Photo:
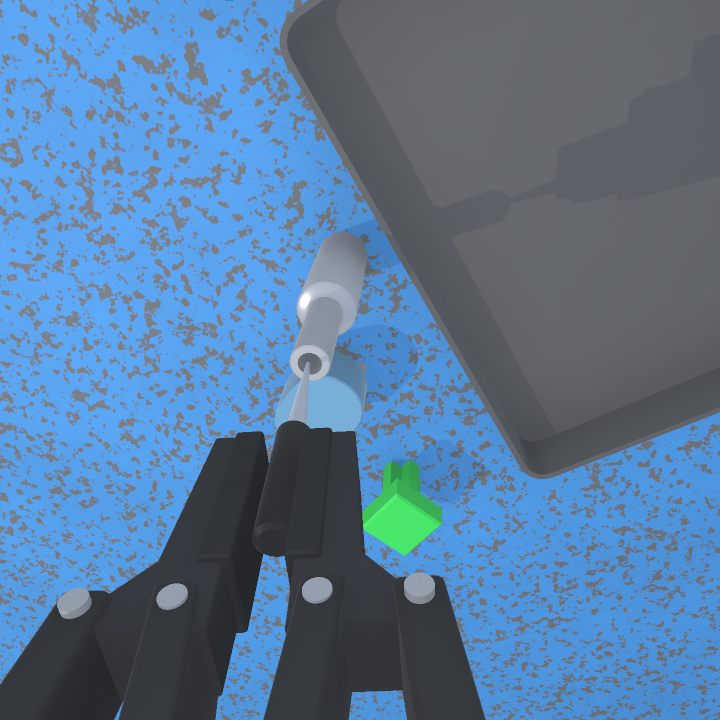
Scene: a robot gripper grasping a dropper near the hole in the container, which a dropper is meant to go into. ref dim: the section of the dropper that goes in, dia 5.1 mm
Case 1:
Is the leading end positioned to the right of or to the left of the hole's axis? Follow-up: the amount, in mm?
left, 0.5 mm

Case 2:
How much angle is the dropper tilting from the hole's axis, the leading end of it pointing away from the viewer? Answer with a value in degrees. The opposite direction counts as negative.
1

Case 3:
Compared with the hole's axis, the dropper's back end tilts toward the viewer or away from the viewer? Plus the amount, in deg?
toward, 1°

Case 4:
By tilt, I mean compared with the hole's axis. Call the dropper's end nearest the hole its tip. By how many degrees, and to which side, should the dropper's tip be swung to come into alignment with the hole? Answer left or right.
3 degrees, right

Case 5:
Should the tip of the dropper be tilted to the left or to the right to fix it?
The tip should be tilted to the right.

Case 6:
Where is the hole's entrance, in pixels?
(309, 363)

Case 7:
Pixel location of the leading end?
(308, 363)

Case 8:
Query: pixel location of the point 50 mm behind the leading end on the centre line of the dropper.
(288, 469)

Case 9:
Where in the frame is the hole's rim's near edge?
(313, 353)

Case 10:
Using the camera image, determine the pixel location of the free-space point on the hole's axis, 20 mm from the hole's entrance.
(298, 399)

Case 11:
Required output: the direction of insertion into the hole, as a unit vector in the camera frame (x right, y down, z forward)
[0.07, -0.46, 0.88]

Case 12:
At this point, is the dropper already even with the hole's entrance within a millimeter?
yes

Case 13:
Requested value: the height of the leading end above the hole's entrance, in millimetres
0.2 mm

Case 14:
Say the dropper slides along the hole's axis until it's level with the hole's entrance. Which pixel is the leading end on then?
(308, 363)

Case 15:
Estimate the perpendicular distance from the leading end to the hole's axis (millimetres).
0.5 mm
